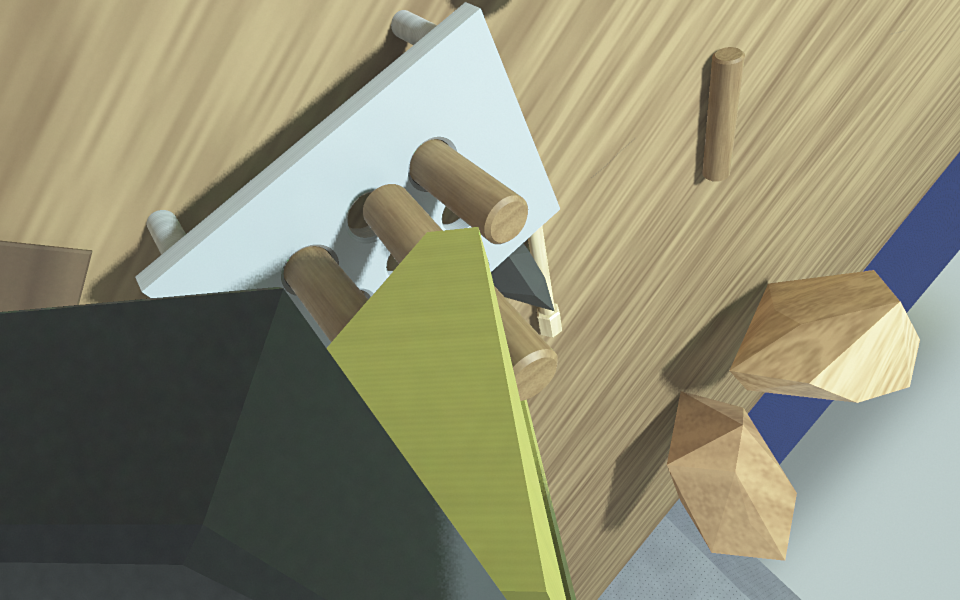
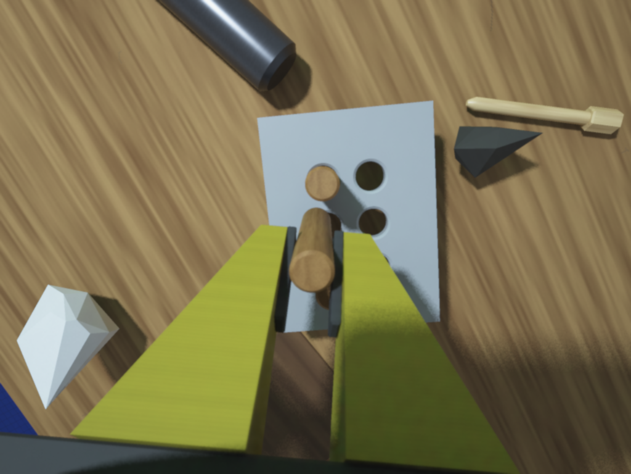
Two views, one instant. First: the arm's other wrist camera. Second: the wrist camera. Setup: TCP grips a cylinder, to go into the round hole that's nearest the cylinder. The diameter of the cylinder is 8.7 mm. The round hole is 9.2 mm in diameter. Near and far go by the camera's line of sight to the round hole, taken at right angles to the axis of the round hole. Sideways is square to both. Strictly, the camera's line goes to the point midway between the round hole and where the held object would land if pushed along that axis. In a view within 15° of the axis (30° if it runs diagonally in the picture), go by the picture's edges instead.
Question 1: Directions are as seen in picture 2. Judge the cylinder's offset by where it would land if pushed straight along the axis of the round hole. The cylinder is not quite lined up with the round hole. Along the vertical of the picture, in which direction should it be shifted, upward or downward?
Downward
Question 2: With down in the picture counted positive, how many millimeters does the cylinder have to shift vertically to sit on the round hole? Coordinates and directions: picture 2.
2.4 mm
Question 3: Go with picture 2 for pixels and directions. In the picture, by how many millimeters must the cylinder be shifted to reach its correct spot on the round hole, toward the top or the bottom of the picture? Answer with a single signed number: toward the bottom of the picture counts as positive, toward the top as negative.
+2.4 mm
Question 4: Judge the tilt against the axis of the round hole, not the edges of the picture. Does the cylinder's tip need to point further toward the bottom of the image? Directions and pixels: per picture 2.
Yes
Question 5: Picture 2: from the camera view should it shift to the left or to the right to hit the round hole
to the right
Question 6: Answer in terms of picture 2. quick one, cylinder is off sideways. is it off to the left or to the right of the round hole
to the left
